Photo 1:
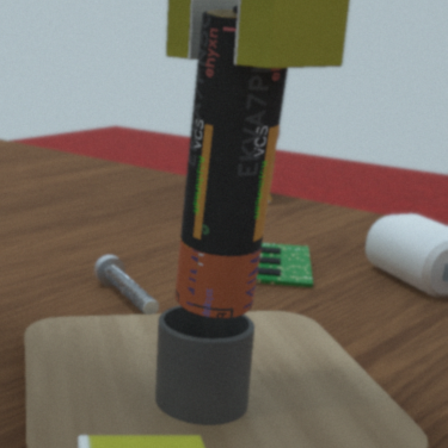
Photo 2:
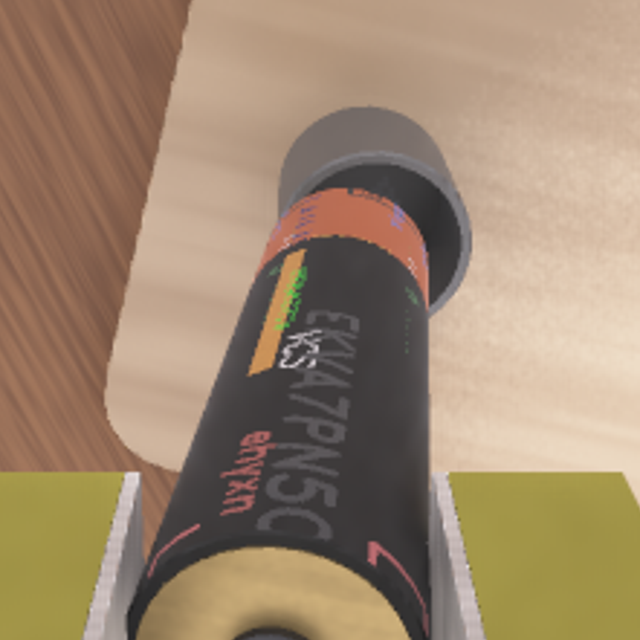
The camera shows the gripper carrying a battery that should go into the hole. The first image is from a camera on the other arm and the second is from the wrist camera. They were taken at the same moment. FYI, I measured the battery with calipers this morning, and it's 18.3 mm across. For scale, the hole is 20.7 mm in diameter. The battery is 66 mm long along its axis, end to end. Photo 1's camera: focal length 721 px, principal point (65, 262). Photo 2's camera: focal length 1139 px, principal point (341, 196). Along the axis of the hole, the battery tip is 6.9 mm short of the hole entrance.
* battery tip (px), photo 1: (213, 300)
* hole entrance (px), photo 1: (206, 321)
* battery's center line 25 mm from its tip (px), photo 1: (225, 201)
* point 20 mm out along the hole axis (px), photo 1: (211, 243)
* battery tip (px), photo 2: (346, 264)
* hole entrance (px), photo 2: (374, 246)
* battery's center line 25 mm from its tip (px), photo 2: (328, 363)
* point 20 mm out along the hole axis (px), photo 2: (387, 316)
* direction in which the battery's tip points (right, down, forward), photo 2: [0.07, -0.31, 0.95]
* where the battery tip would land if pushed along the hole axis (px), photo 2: (343, 243)
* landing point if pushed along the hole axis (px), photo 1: (211, 327)
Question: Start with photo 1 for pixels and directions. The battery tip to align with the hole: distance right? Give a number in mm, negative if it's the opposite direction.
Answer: -1.4
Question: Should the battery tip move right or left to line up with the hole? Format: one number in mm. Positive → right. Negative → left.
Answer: -1.4
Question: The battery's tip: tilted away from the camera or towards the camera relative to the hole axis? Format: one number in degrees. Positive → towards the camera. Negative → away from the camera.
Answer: -6
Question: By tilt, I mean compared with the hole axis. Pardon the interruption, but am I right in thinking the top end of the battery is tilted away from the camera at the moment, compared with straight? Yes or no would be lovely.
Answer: No
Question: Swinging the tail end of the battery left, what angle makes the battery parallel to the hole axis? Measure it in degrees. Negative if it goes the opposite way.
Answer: 3
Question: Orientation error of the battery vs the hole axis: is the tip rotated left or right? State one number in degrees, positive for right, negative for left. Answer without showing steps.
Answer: -3
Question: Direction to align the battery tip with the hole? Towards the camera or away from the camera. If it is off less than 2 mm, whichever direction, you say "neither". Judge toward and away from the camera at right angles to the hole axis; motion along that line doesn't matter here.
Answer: away
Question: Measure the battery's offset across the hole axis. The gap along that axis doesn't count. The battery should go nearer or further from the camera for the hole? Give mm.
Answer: Further, 3.4 mm.
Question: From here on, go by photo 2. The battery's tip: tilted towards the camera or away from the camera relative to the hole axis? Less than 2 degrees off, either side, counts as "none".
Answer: none
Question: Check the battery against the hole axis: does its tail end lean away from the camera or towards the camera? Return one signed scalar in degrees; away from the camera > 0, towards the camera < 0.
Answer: -1
